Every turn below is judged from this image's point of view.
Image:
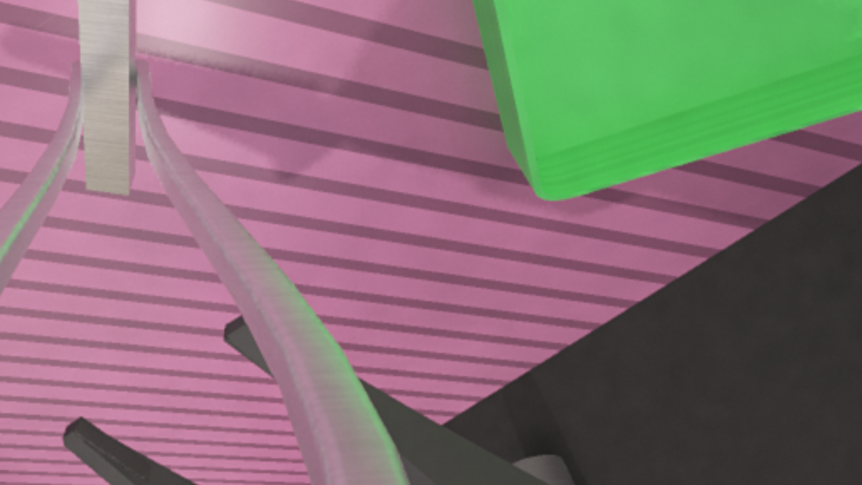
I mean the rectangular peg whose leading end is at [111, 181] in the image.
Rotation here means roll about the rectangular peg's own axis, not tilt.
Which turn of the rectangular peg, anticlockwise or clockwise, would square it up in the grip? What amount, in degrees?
Anticlockwise, 14°
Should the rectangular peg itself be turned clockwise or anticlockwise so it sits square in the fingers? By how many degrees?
Anticlockwise, 14°
